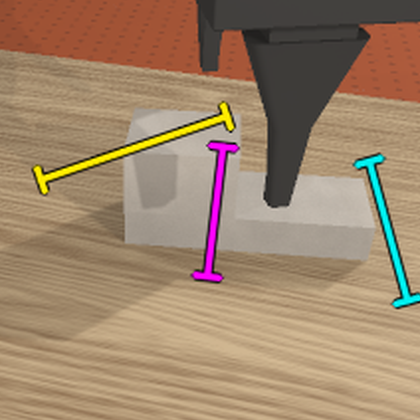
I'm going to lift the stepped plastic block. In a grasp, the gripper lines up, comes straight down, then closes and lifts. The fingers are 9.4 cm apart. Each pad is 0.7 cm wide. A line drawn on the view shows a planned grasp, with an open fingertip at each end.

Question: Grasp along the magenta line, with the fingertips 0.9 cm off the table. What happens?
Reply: It's held firmly, and lifts cleanly.
